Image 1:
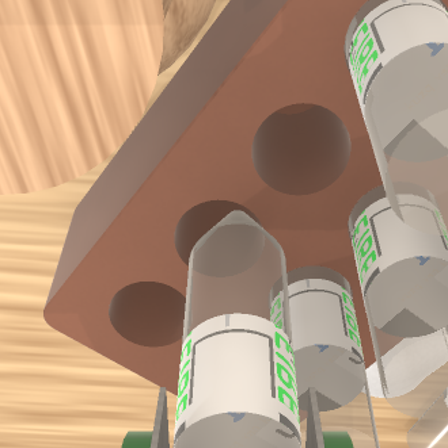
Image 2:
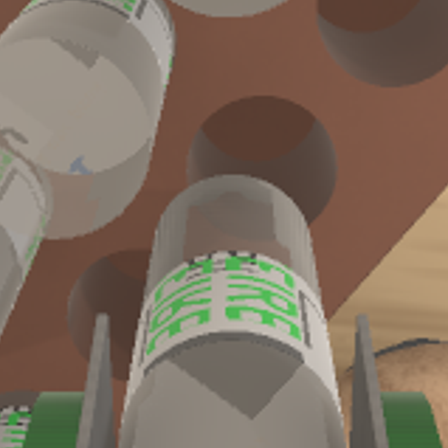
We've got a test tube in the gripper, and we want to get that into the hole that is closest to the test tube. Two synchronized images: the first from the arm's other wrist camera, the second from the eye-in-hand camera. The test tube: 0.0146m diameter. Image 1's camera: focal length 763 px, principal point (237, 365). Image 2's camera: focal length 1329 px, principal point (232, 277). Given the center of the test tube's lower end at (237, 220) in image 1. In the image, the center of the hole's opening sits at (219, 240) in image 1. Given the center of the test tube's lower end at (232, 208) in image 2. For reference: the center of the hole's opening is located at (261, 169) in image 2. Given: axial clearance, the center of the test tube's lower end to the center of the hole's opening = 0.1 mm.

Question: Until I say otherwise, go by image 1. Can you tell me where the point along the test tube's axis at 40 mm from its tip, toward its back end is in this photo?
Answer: (237, 389)

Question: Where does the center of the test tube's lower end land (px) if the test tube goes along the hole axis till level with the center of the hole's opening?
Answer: (237, 219)

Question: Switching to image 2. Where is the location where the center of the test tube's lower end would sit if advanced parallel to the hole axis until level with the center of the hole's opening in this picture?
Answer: (232, 207)

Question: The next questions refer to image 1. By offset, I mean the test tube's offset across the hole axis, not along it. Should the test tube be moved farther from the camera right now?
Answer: Yes

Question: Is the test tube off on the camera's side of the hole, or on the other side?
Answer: the camera's side

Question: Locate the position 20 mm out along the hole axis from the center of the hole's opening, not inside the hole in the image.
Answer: (217, 314)

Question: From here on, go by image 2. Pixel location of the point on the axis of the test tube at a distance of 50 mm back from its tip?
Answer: (232, 435)

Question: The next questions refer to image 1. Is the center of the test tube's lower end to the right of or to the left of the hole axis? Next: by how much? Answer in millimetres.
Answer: Right, 2.9 mm

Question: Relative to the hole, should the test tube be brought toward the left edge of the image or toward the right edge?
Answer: It should be brought toward the left edge.
